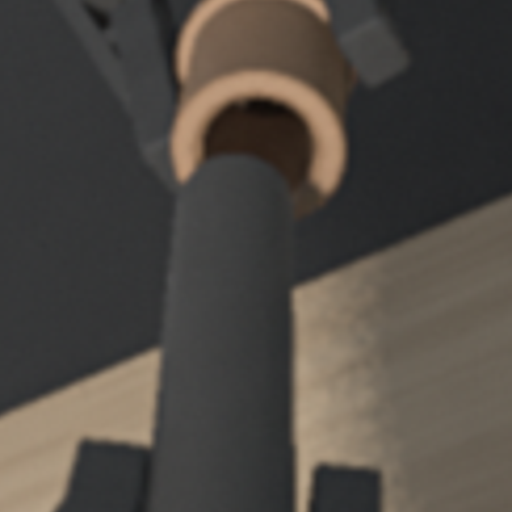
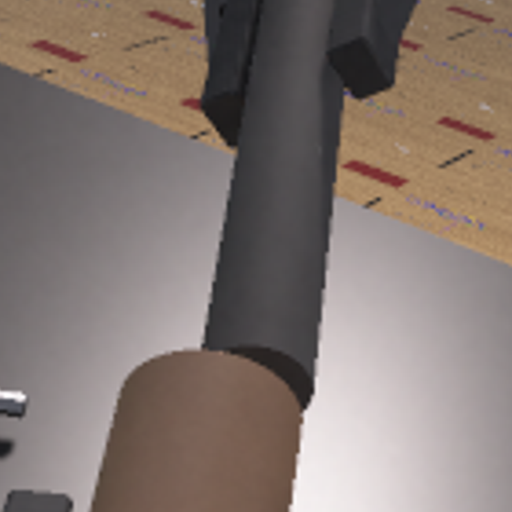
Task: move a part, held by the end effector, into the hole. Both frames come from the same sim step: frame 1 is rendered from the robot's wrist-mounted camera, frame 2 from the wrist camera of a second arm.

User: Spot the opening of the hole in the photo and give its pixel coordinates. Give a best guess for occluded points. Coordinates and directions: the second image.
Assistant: (211, 411)

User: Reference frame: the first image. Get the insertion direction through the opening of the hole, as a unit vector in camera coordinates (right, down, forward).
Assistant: [-0.07, -0.46, 0.88]

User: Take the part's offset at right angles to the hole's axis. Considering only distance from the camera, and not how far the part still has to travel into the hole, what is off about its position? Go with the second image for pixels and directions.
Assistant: It is too far from the camera

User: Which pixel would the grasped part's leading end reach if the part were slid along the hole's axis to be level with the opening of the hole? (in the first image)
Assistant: (238, 183)

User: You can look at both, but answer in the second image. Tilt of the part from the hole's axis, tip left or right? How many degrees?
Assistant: 1° right

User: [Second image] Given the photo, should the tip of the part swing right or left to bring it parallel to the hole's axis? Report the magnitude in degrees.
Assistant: 1° left

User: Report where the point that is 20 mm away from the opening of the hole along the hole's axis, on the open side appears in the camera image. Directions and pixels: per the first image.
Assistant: (250, 225)

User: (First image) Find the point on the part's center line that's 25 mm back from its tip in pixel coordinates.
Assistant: (230, 310)

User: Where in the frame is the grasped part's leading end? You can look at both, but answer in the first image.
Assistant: (235, 207)

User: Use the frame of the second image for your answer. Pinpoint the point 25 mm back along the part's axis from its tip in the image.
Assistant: (274, 244)

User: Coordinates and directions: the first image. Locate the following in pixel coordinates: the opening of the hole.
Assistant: (258, 152)

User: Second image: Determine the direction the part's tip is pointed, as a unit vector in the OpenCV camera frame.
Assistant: [-0.04, 0.69, -0.72]

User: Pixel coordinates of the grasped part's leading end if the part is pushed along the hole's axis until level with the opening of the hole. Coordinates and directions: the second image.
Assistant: (247, 431)

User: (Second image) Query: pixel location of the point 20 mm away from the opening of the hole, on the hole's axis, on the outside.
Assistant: (235, 287)

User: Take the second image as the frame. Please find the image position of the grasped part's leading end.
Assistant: (254, 387)

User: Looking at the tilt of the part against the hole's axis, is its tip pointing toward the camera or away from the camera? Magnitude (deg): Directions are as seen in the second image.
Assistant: 1° toward

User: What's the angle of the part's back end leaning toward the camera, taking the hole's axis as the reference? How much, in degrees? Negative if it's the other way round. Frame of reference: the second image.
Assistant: -1

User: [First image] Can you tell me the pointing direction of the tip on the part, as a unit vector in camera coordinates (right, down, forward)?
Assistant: [-0.11, -0.47, 0.88]
